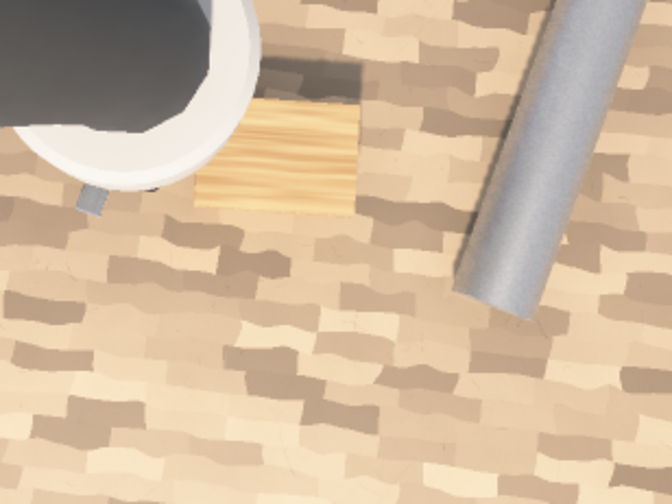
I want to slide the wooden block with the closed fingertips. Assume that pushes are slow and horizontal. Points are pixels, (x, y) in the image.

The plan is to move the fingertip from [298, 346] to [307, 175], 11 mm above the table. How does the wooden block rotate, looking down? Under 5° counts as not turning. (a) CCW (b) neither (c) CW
a
